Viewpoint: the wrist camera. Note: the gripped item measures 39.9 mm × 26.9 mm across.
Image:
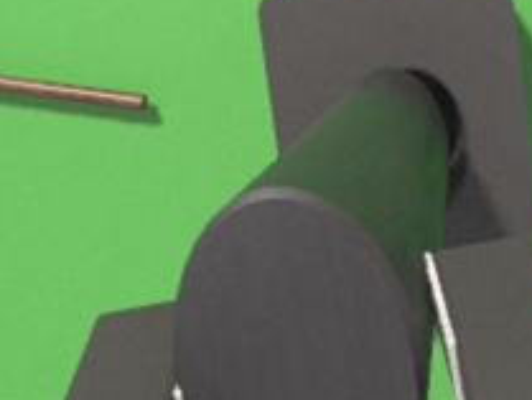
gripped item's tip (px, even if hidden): (396, 142)
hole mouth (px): (417, 144)
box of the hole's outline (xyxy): [366, 71, 467, 215]
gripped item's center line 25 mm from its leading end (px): (388, 160)
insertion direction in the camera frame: [0.02, -0.11, 0.99]

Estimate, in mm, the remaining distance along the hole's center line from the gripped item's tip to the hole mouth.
Unclear from nearly end-on: probably 0 to 27 mm. A side view would help.
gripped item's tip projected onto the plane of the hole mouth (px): (396, 135)
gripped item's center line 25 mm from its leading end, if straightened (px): (398, 166)

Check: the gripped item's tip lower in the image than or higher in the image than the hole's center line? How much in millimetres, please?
2.3 mm higher

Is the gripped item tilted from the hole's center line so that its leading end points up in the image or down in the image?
down

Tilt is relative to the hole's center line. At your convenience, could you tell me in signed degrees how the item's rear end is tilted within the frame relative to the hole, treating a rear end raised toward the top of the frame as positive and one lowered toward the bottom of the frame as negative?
+3°

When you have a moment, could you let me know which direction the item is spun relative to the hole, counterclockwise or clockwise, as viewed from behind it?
Counterclockwise

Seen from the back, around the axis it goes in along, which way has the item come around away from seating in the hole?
Counterclockwise
